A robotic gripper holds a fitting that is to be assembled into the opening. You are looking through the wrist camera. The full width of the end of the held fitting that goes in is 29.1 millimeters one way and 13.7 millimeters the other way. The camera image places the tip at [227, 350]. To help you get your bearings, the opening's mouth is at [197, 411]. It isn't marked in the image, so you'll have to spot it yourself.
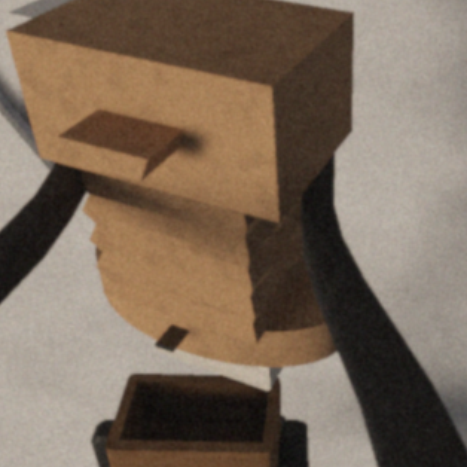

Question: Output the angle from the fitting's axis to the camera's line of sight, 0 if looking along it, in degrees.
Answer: 42
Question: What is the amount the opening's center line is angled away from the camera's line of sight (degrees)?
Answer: 38
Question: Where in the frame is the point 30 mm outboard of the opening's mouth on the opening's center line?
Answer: [186, 316]
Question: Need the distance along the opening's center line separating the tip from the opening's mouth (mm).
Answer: 12
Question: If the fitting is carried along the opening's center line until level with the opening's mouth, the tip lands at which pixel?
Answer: [230, 385]
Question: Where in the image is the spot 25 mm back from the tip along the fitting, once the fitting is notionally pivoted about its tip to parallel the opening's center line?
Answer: [221, 267]
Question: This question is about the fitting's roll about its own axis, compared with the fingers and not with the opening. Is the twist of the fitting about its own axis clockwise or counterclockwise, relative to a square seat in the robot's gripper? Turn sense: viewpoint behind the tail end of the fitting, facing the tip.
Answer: clockwise
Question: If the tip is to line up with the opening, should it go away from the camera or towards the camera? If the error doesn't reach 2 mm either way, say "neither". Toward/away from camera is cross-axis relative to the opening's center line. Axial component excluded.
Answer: towards
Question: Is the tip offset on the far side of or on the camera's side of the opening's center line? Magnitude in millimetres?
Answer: 6 mm to the far side
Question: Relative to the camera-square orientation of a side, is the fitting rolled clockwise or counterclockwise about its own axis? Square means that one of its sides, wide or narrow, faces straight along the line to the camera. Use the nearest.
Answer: clockwise
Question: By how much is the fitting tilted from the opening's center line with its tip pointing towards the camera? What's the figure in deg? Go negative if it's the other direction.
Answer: 0
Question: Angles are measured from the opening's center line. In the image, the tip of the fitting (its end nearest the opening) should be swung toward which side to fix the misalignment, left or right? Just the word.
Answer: left
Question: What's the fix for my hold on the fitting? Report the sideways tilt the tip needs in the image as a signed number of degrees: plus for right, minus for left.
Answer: -2°
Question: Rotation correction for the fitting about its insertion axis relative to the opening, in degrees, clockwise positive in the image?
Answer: -22
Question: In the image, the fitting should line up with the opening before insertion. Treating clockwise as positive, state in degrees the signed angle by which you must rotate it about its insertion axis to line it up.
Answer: -22°
